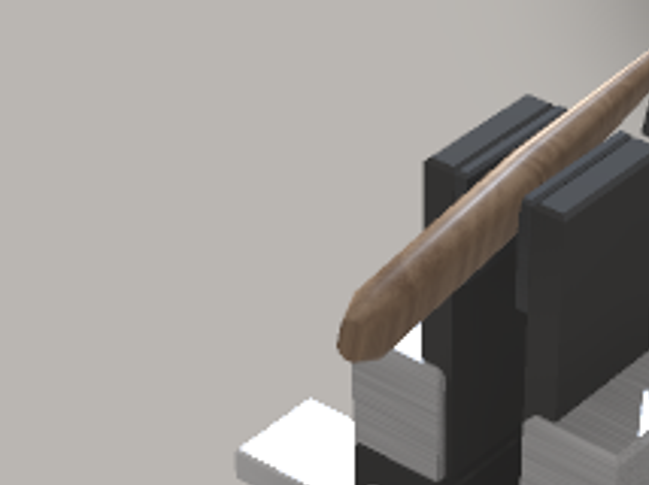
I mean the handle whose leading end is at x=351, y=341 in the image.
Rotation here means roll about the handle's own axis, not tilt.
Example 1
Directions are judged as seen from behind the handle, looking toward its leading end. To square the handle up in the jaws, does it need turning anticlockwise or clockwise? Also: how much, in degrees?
Clockwise, 10 degrees

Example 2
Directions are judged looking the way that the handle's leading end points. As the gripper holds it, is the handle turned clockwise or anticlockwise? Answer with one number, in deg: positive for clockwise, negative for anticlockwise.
-10

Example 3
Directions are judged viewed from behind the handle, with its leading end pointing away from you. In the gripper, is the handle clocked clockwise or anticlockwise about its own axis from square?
Anticlockwise

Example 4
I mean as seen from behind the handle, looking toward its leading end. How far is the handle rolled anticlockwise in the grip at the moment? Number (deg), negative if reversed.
10
